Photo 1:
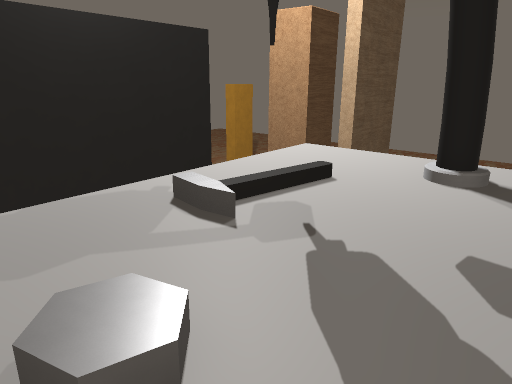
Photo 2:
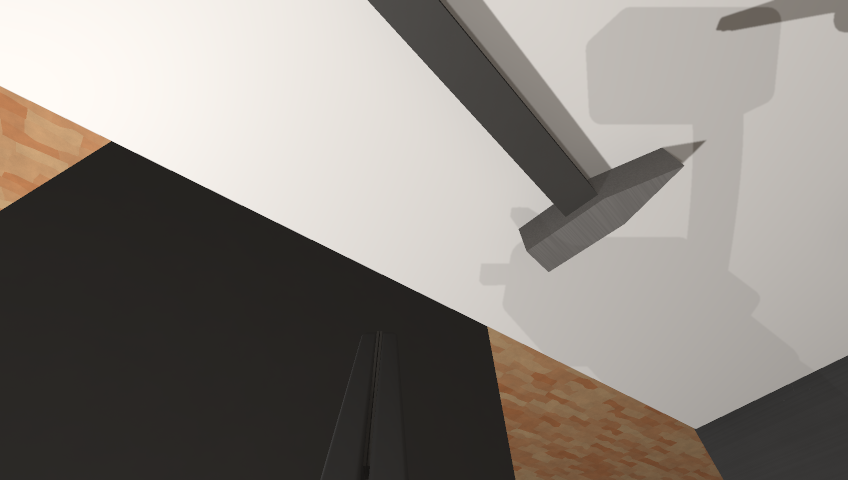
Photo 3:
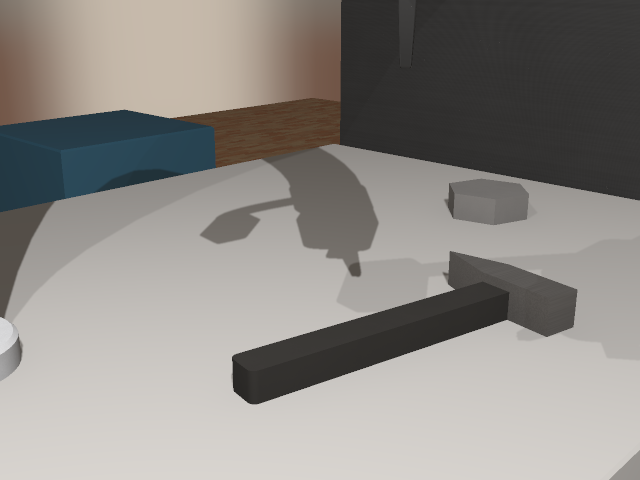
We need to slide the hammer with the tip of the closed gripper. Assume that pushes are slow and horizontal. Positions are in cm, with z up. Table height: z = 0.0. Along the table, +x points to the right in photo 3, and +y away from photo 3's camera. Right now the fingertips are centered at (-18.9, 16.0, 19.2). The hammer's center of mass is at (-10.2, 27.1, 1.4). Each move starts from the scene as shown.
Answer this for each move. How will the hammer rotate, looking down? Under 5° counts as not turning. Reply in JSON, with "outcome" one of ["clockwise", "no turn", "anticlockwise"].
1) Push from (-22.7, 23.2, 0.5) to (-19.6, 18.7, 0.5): {"outcome": "anticlockwise"}
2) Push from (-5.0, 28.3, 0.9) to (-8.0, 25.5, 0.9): {"outcome": "clockwise"}
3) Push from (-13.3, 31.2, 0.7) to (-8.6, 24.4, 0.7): {"outcome": "anticlockwise"}
